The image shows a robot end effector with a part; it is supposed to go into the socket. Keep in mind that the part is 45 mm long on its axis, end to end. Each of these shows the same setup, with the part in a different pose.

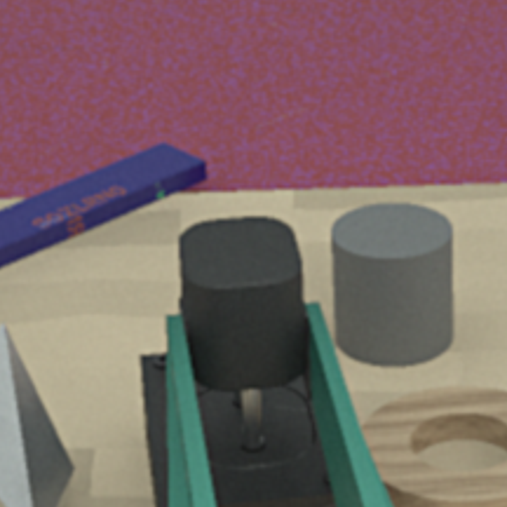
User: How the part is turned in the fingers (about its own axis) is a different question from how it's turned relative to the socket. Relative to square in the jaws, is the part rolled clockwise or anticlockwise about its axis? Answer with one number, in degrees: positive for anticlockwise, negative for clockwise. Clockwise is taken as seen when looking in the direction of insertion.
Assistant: 0
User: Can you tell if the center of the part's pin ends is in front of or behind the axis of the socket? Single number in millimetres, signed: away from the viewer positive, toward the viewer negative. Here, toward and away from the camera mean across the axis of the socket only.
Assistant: 0.1

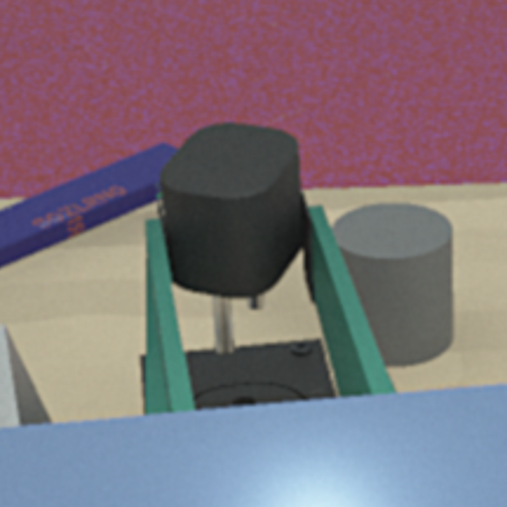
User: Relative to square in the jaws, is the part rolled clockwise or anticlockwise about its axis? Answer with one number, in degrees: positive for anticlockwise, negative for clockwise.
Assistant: -28
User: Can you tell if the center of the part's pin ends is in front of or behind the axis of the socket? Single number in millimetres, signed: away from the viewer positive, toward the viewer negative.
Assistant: 13.8

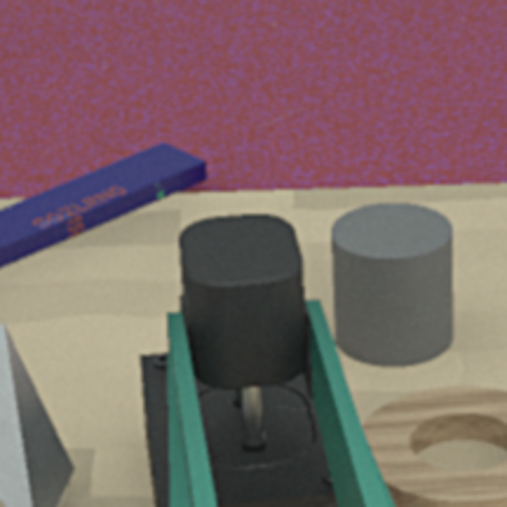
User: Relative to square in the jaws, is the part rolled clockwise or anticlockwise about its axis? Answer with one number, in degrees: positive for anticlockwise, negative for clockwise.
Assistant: 0
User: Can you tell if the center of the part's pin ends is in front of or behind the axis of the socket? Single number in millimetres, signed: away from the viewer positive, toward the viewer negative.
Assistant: 0.3

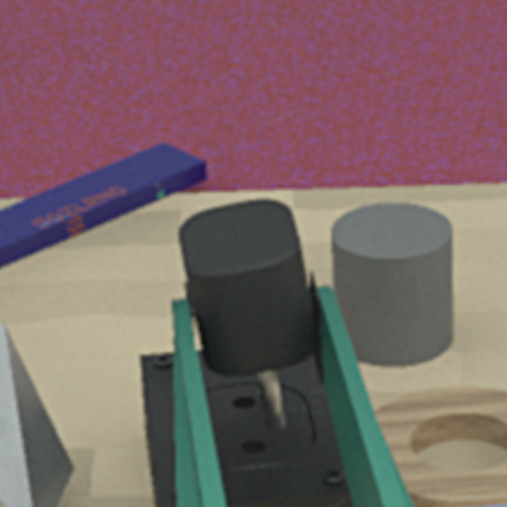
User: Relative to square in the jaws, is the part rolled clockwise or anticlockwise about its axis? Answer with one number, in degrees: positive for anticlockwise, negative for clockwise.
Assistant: 0
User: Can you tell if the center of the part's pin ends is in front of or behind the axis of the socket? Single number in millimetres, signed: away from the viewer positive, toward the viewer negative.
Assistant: 3.4

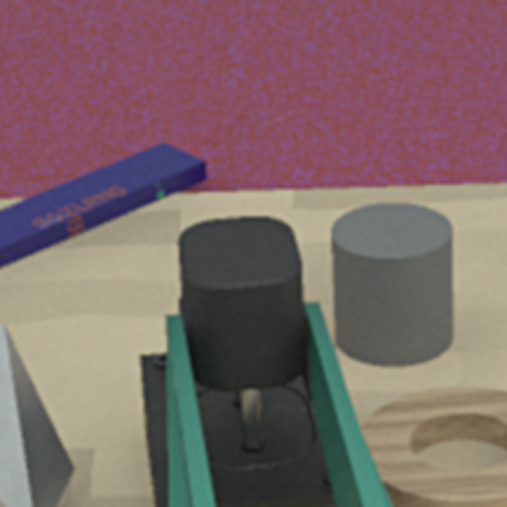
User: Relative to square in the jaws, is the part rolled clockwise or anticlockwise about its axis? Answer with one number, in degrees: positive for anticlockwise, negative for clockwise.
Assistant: 0
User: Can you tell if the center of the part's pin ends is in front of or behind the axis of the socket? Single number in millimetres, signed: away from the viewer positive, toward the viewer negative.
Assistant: 0.3

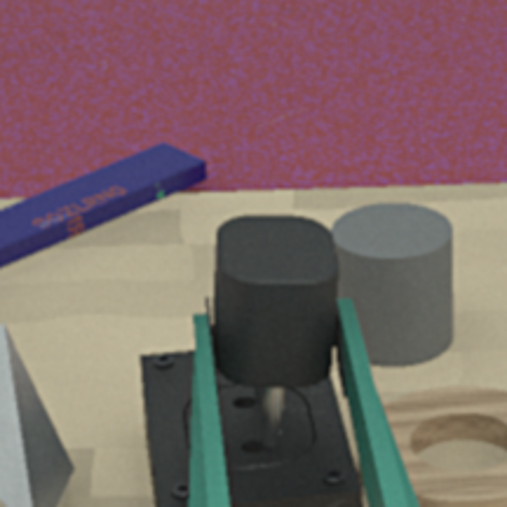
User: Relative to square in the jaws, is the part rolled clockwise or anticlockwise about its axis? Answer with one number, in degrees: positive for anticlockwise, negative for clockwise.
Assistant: 0
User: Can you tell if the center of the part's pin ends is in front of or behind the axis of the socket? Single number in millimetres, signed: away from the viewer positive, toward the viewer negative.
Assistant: 0.2

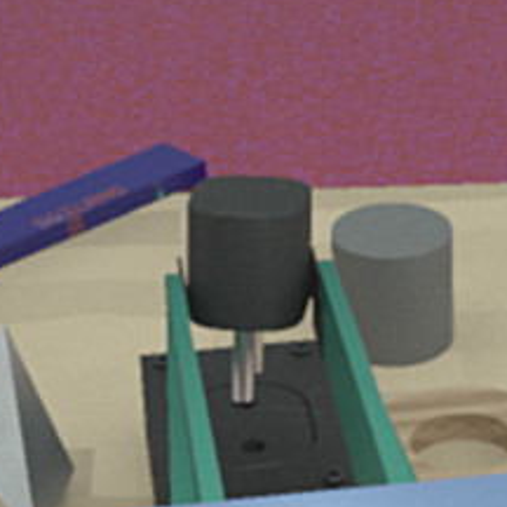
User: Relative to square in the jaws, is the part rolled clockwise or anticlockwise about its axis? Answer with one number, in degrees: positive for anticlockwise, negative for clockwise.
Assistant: -13
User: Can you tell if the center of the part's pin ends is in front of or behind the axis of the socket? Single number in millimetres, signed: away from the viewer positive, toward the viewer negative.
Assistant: -2.2

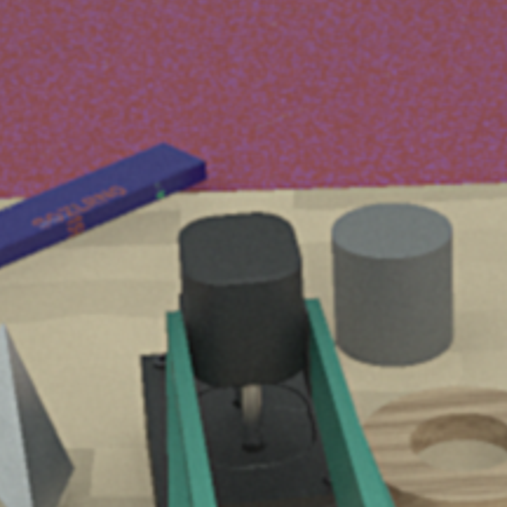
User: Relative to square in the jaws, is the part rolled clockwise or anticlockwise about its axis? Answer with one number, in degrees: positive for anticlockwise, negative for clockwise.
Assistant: 0
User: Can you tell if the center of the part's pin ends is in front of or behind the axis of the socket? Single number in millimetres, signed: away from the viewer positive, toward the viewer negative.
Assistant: 0.0
